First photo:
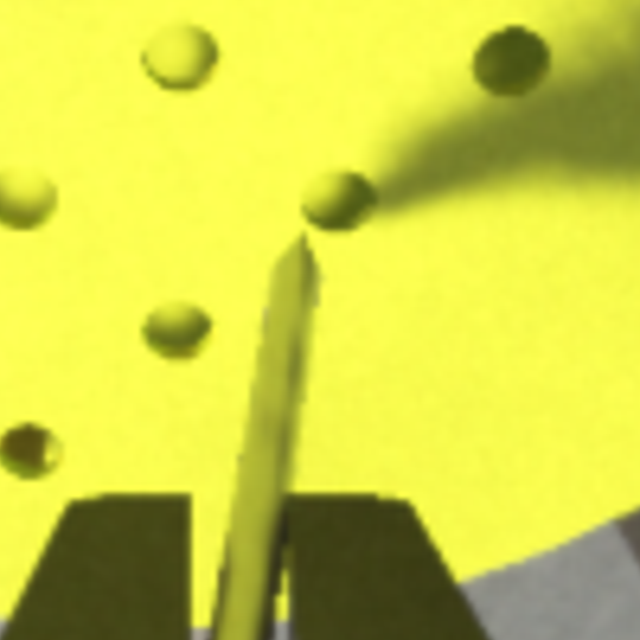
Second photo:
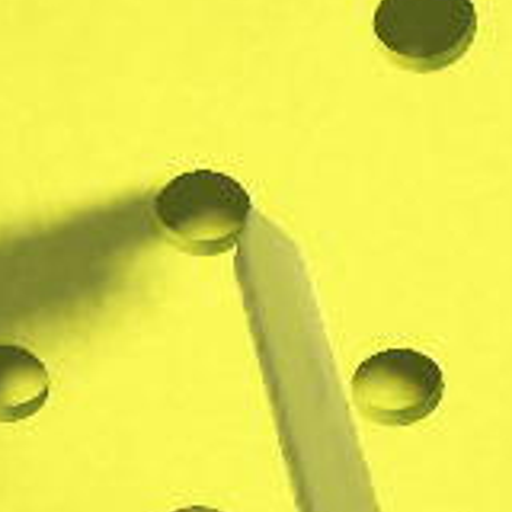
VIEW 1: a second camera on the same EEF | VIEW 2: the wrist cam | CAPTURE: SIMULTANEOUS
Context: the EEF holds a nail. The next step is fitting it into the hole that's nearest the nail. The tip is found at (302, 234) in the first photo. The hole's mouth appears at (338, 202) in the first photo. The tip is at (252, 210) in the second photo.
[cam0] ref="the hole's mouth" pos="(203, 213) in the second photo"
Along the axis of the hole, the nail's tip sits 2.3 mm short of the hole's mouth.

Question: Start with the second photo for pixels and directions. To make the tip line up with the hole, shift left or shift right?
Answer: left
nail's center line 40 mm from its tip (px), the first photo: (250, 574)
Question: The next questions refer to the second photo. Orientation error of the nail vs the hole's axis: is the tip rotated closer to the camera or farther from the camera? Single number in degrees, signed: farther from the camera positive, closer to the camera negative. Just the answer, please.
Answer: 0
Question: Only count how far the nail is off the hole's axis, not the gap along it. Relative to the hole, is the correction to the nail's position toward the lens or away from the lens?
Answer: Away from the lens
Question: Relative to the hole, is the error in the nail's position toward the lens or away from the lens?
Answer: Toward the lens
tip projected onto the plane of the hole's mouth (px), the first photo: (300, 218)
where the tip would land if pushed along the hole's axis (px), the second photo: (251, 190)
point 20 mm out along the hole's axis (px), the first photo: (354, 349)
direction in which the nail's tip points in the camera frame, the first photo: [0.12, -0.53, 0.84]
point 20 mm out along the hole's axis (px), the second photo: (204, 404)
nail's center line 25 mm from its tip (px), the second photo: (323, 459)
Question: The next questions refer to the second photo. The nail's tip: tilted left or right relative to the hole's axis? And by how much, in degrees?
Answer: left, 7°
